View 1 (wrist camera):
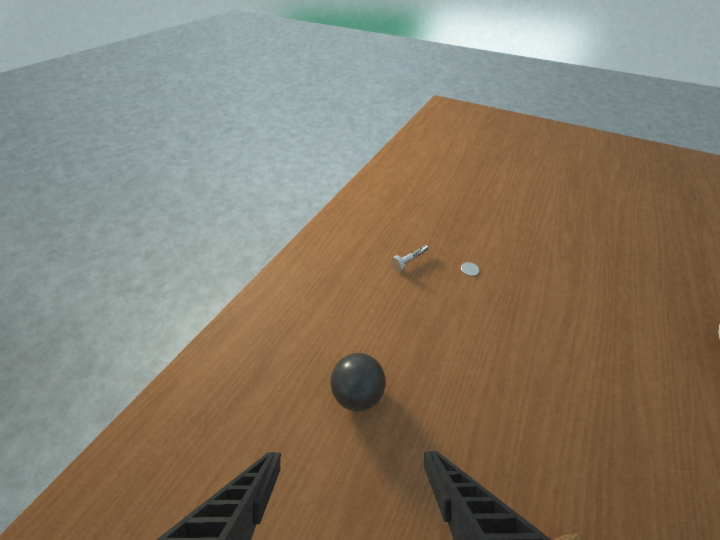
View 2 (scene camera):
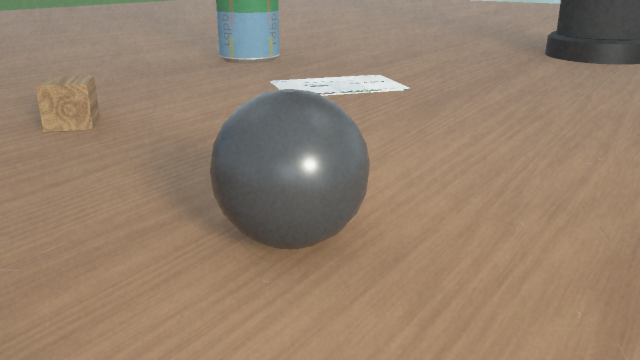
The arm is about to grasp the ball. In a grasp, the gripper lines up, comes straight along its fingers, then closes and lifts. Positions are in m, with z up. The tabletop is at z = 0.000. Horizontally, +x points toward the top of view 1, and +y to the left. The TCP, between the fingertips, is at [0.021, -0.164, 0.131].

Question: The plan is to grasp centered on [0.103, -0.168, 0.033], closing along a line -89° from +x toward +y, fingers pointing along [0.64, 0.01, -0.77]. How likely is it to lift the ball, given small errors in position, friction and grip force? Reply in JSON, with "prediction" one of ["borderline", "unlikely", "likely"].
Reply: {"prediction": "likely"}
